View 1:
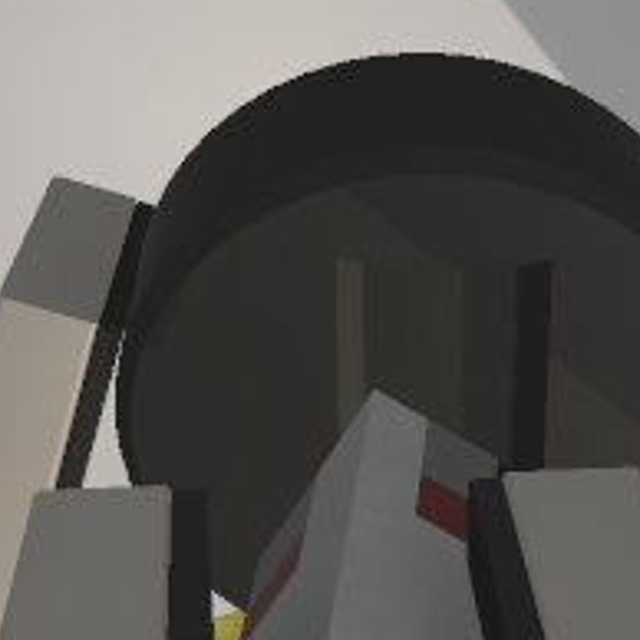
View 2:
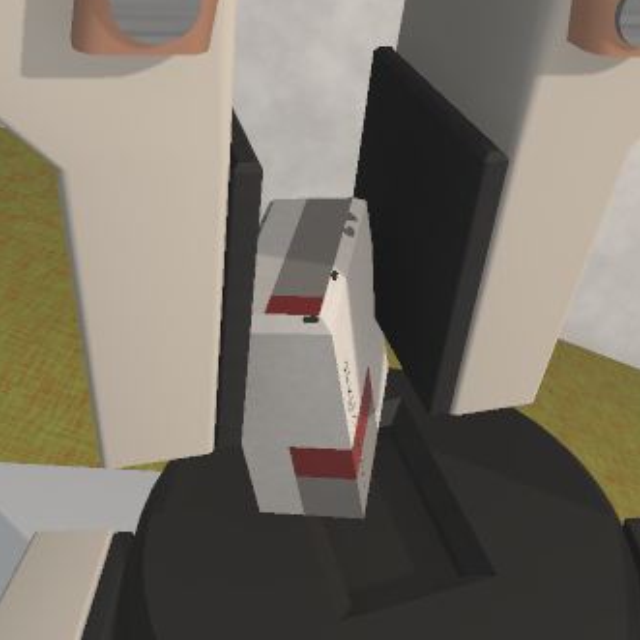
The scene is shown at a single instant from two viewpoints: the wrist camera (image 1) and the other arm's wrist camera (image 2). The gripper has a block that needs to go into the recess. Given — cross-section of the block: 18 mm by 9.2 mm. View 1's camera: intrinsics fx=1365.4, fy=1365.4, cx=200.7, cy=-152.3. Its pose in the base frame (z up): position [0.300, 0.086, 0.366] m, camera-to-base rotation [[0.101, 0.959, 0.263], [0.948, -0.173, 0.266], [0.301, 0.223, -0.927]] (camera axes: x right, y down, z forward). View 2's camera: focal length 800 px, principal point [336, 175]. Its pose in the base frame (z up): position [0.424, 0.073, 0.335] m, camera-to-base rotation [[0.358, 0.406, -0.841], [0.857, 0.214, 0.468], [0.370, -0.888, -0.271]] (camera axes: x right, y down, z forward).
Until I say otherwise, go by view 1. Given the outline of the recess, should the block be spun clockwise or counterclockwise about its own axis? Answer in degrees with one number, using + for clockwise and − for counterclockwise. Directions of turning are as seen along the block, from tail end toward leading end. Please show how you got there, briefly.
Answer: Across its leading end, its midline runs from [329, 474] to [422, 527]
Matched to the recess, that would run from [324, 493] to [428, 508]
So it's rolled about 28° clockwise
Answer: -28
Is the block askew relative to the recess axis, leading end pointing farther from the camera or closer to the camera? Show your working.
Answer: If it were straight, the block would be seen about 44° from end-on
It's seen about 43° from end-on
Its tail end leans 44 - 43 = 1° closer to the camera, so its leading end points farther from the camera
Answer: farther
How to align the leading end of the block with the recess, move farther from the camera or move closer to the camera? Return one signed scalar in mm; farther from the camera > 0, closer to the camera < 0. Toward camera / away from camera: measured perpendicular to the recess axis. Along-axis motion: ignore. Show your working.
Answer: View 1: leading end at [375, 500], recess at [441, 395]
View 2: leading end at [330, 440], recess at [375, 492]
Let g be the gap along the axis, d the offset away from view 1's camera, and s the offset to the right in view 1
s ≈ -5.4 mm
In view 1 it looks 6.5 mm out along the axis: 0.65 g + 0.76 d + 0.03 s = 6.5
In view 2 it looks 4.2 mm out along the axis: 0.65 g - 0.68 d + 0.35 s = 4.2
Solving: g = 9.8 mm, d = 0.4 mm
Answer: -0.4
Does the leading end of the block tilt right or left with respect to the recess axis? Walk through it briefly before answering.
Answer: Leading end at [375, 500]
10 mm back along its center line: [356, 618]
If it were straight, that would be at [381, 623]
The difference has a component of 24.9 px left
At about 16.0 px/mm, that's 24.9 / 16.0 = 1.6 mm
Its tail end leans asin(1.6 / 10) = 9° that way, so its leading end points right
Answer: right
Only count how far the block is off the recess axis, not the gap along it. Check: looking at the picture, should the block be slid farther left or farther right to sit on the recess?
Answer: Farther right
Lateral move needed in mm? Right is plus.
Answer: 5.4 mm
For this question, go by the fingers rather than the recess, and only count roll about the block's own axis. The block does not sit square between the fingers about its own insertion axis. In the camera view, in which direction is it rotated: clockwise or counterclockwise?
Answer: Clockwise
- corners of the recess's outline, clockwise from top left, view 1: [363, 280], [523, 282], [516, 504], [366, 500]
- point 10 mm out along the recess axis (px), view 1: [453, 496]
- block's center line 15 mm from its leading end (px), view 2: [308, 320]
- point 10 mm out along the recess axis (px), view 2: [380, 422]
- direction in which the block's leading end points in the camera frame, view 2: [0.13, 0.86, 0.49]
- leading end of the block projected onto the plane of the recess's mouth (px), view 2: [328, 510]
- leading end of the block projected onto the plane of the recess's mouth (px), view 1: [371, 401]
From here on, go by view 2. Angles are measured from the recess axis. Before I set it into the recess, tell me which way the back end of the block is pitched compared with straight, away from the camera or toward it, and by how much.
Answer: Toward the camera by 2°
